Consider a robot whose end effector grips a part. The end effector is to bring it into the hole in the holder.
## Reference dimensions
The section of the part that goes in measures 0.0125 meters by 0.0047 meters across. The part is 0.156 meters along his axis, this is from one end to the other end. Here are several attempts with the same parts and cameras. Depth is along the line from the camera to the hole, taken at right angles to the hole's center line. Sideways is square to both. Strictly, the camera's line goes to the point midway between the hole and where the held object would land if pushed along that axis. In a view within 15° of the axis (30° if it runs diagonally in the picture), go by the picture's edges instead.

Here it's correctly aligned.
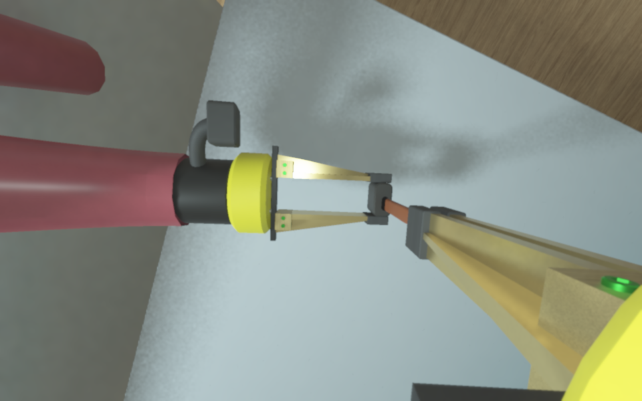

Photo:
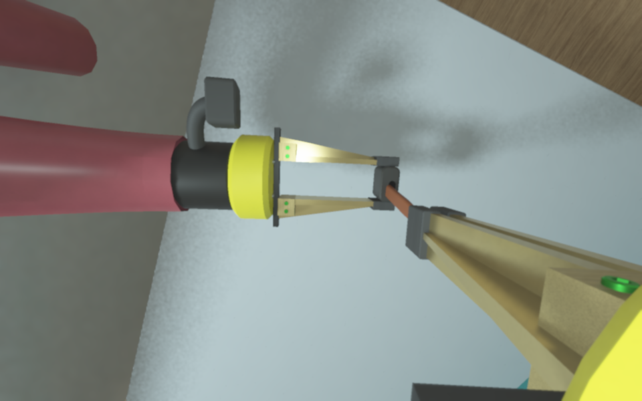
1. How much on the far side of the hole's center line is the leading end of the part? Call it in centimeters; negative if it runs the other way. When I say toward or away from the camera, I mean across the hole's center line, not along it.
-0.3
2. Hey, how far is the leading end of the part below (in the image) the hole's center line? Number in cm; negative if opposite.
0.3
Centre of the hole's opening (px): (391, 188)
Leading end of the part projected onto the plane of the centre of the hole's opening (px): (387, 190)
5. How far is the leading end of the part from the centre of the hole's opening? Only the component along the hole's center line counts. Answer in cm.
Hard to tell at this size: roughly 0 to 0.5 cm. A closer look would settle it.
